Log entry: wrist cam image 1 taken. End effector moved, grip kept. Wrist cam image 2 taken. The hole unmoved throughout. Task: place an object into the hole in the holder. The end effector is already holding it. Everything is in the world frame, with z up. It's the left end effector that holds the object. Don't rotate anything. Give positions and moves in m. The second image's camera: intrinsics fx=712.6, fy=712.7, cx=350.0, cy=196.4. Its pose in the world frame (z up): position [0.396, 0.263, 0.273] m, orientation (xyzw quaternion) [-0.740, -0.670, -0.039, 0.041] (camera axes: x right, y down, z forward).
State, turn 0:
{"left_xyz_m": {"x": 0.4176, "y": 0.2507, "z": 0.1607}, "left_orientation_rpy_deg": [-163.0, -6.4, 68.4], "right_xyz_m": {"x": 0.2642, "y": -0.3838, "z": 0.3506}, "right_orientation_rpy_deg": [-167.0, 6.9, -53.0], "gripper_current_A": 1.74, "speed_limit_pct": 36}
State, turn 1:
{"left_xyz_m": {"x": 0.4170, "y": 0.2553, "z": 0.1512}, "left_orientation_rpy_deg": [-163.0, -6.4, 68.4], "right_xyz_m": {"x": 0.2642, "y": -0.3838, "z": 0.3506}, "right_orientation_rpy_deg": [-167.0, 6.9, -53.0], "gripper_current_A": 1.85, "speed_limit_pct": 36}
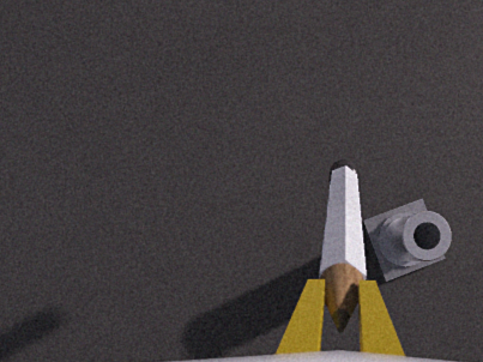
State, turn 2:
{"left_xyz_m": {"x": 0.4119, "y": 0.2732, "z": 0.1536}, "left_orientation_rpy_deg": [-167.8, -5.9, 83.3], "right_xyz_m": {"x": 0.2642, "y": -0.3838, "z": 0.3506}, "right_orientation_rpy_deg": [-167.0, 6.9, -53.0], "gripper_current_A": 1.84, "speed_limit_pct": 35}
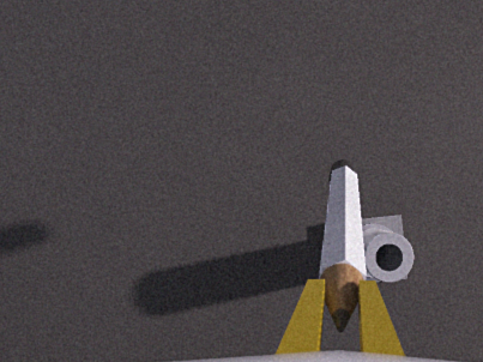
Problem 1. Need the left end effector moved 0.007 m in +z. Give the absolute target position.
{"x": 0.4119, "y": 0.2732, "z": 0.1606}
